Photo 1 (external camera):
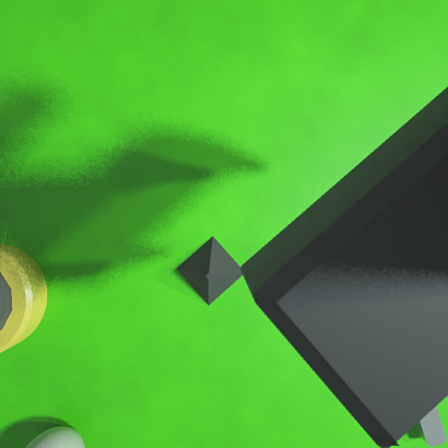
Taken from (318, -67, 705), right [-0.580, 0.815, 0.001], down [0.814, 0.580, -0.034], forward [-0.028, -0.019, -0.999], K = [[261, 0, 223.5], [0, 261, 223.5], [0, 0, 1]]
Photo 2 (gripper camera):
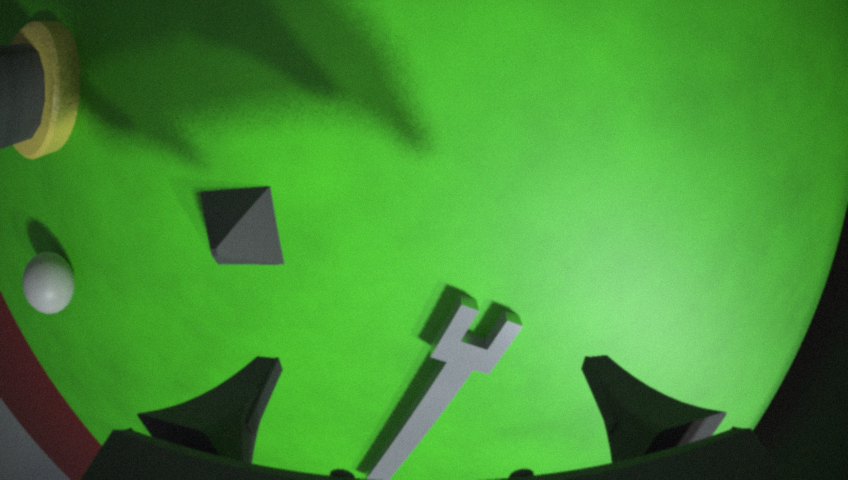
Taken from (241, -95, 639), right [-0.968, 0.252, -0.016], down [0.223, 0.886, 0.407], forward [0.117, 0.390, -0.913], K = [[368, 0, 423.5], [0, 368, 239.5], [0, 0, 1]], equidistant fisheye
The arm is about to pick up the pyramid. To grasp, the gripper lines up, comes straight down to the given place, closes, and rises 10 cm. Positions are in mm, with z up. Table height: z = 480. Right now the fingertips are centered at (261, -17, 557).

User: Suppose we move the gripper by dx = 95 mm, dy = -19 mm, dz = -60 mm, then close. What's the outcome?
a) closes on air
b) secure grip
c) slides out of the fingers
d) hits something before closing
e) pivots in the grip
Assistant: a

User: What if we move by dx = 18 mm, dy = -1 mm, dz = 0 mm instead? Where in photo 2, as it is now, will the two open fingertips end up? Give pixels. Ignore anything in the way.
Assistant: (239, 365) and (530, 373)

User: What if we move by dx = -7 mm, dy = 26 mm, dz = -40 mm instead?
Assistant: (349, 343) and (569, 339)

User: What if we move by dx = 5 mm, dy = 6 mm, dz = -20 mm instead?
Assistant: (293, 340) and (553, 341)

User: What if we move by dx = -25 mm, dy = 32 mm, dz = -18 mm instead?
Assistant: (388, 383) and (622, 370)
